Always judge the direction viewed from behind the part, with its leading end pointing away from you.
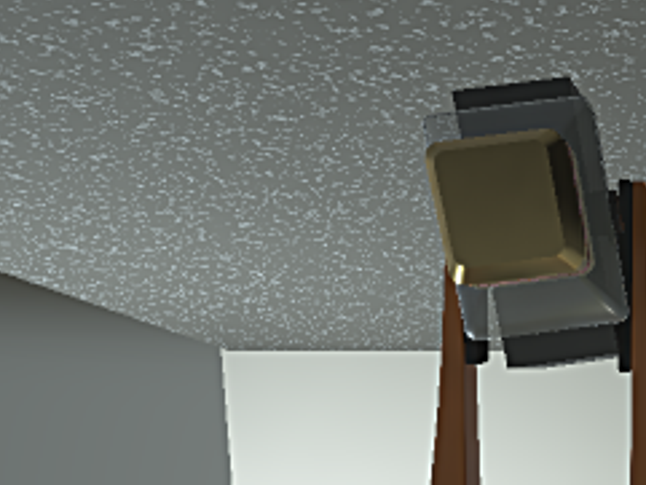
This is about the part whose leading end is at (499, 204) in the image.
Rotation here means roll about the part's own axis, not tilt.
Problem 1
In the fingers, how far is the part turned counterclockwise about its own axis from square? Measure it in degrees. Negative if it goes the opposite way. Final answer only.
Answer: -11

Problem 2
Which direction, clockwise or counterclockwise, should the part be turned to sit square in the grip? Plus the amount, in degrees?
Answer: 11° counterclockwise
